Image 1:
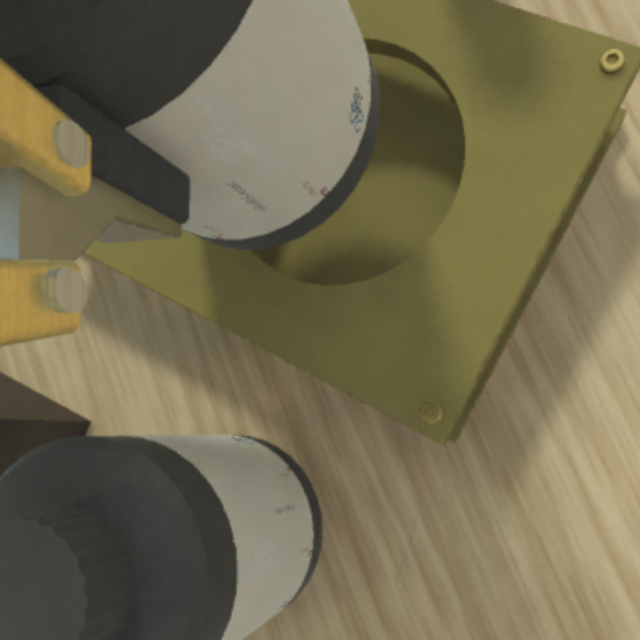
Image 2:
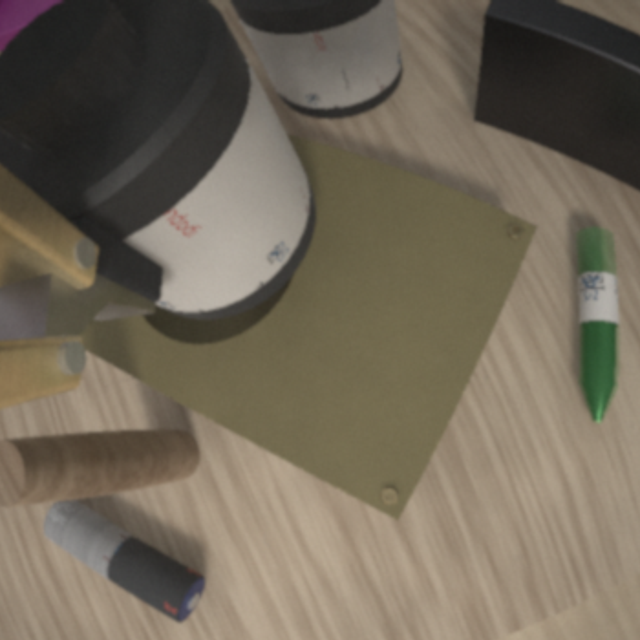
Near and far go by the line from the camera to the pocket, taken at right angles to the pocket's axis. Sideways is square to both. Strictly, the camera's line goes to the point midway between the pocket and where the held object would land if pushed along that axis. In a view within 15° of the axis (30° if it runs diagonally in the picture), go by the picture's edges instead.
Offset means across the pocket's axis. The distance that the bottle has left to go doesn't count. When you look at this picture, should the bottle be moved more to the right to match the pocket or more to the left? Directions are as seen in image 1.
right
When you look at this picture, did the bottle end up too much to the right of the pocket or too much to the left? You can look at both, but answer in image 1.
left
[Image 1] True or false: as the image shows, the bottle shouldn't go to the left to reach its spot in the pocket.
True
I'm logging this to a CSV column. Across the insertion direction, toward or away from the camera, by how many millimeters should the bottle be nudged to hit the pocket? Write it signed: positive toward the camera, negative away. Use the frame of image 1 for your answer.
7.9
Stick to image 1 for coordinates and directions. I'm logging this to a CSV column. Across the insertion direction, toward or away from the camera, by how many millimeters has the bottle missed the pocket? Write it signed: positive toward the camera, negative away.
-7.9
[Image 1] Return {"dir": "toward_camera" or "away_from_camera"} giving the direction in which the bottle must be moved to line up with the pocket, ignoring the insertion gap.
{"dir": "toward_camera"}
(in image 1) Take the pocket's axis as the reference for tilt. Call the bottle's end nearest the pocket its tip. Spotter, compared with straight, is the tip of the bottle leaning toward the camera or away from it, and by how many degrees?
Away from the camera, 2°
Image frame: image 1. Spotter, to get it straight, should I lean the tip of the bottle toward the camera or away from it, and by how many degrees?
Toward the camera, 2°
